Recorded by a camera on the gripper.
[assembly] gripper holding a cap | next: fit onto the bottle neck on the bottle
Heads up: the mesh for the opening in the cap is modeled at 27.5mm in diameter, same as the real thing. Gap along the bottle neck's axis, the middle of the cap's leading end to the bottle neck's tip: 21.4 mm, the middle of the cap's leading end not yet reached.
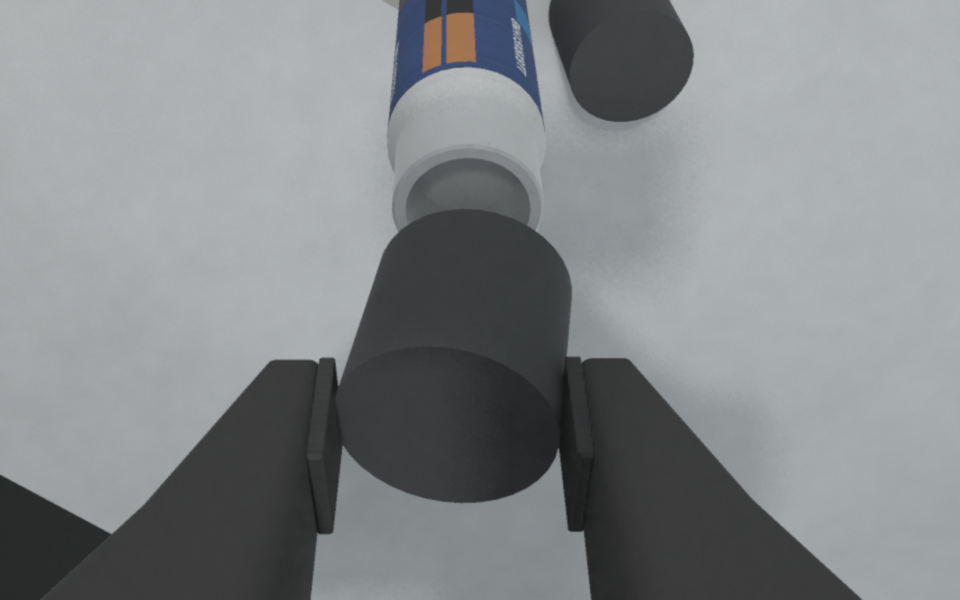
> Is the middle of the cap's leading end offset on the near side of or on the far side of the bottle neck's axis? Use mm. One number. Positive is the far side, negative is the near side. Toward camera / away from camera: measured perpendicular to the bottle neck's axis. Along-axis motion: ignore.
-0.3
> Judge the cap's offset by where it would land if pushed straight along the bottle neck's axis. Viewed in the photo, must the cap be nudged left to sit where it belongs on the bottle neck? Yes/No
Yes
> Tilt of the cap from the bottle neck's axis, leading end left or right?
Right
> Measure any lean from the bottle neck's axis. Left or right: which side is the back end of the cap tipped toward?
Left
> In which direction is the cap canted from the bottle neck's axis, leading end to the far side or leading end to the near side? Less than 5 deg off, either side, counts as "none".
none
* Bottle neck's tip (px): (468, 211)
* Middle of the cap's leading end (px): (474, 288)
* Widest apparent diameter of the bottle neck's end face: 146 px
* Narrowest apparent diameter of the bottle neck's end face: 119 px
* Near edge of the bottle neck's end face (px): (466, 148)
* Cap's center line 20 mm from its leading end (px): (456, 376)
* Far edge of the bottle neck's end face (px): (469, 268)
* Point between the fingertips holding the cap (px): (450, 395)
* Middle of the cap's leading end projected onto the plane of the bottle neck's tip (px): (471, 209)
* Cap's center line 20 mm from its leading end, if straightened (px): (477, 378)
